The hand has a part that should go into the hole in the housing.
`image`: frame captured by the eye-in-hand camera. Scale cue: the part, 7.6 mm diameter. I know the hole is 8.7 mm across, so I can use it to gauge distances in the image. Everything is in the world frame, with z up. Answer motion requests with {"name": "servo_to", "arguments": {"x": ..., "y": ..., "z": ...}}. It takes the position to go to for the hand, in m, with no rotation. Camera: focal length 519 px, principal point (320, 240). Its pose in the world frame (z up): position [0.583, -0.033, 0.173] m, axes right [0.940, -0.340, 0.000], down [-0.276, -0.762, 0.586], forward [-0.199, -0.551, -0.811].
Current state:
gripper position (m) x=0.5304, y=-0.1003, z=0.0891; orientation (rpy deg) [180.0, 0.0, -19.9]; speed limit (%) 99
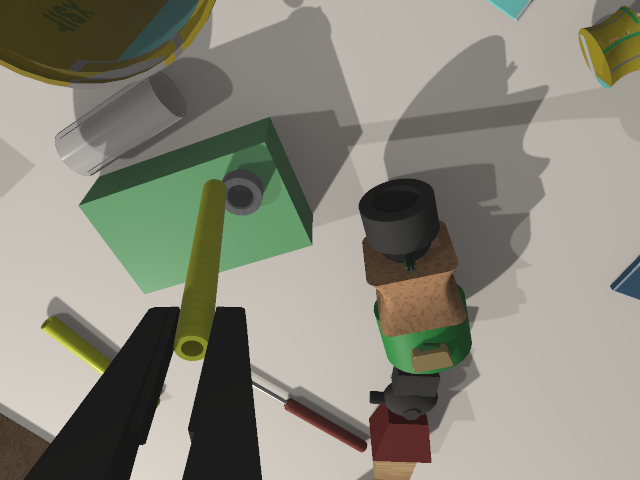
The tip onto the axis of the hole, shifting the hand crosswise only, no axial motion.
{"name": "servo_to", "arguments": {"x": 0.5356, "y": -0.1072, "z": 0.0891}}
